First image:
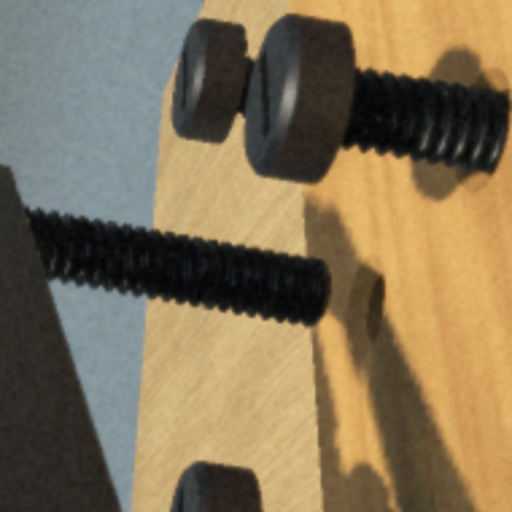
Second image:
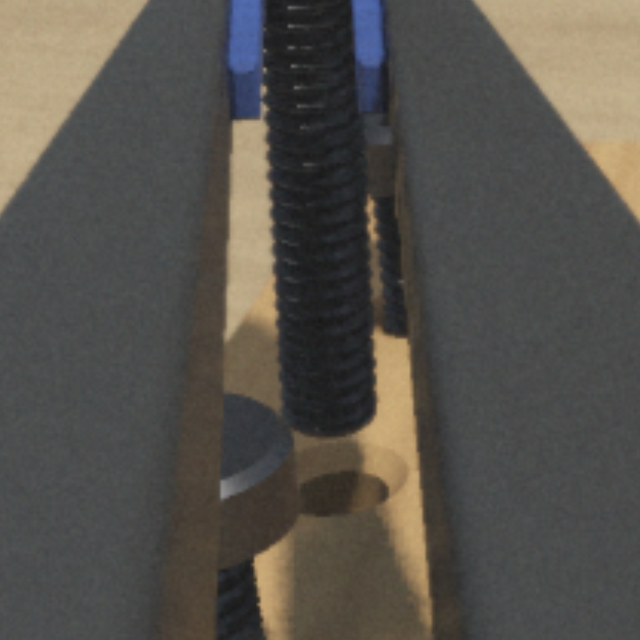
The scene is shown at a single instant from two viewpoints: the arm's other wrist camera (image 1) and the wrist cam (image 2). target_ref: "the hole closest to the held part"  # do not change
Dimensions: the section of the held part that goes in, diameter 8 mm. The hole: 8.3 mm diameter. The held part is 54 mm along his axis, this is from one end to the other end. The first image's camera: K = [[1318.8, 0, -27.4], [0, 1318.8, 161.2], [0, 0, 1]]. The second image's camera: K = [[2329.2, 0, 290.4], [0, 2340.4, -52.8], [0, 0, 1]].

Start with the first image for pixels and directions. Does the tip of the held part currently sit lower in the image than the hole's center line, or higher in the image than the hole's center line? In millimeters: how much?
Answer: higher, 1 mm
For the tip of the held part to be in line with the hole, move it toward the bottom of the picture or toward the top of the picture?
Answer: down
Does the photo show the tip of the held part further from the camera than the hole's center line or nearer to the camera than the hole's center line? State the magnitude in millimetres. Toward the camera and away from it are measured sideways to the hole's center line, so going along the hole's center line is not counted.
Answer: further, 1 mm
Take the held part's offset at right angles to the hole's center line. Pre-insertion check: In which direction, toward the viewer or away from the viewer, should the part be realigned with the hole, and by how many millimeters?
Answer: Toward the viewer, 1 mm
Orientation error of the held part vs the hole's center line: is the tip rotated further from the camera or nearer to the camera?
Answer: further
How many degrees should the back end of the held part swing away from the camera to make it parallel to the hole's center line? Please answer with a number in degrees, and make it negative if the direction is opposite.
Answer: 6
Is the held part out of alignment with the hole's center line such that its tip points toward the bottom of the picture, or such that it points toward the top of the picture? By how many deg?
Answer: down, 1°
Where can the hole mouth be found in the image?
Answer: (365, 307)
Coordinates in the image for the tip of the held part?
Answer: (317, 293)
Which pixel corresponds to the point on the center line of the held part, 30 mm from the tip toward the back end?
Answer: (54, 246)
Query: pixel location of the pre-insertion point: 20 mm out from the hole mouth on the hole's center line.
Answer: (186, 278)
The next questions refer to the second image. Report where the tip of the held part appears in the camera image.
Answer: (329, 414)
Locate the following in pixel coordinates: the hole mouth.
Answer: (336, 477)
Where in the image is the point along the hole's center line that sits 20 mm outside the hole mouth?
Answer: (307, 251)
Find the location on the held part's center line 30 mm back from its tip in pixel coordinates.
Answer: (312, 72)
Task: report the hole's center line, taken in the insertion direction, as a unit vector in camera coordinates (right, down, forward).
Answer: [0.12, 0.95, 0.28]
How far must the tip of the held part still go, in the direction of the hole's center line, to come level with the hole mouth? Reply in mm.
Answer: 5 mm
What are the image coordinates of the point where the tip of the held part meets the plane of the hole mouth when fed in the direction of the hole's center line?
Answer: (337, 471)
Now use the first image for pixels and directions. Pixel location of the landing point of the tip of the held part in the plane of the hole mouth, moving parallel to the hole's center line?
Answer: (363, 301)
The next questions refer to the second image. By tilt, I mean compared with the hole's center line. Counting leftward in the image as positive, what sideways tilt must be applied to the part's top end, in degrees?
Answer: 4°
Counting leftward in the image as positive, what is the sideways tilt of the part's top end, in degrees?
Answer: -4°
